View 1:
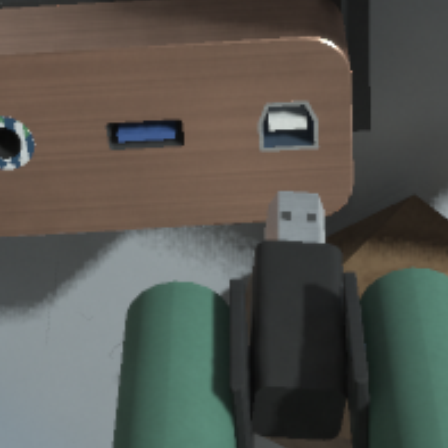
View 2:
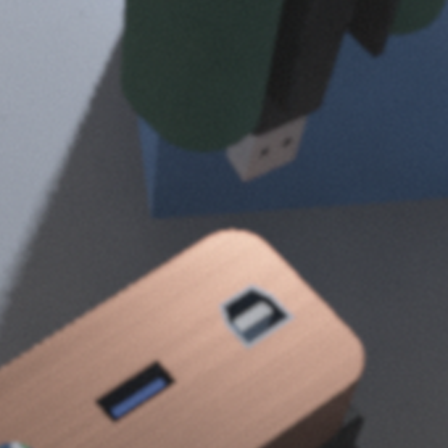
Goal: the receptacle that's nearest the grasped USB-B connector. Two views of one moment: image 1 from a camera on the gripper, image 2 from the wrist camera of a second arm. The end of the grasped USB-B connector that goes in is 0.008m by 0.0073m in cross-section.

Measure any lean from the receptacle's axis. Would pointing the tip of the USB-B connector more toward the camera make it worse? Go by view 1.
Yes

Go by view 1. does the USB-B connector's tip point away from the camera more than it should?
no

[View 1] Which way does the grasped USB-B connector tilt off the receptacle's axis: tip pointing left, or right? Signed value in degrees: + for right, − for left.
2

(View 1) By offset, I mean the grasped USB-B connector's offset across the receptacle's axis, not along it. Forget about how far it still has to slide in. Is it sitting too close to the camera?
Yes

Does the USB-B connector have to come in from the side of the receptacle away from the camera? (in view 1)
No

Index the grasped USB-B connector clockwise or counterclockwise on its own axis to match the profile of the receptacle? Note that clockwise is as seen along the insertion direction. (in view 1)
counterclockwise
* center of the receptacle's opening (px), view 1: (288, 126)
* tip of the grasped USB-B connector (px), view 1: (295, 210)
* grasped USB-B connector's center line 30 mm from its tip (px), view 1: (297, 362)
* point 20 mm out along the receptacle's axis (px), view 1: (292, 193)
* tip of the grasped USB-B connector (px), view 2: (255, 151)
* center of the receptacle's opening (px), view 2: (253, 313)
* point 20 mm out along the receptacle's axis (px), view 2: (269, 239)
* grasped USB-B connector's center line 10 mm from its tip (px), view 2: (267, 106)
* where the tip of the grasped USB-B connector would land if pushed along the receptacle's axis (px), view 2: (230, 287)
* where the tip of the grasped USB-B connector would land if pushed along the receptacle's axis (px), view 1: (287, 94)
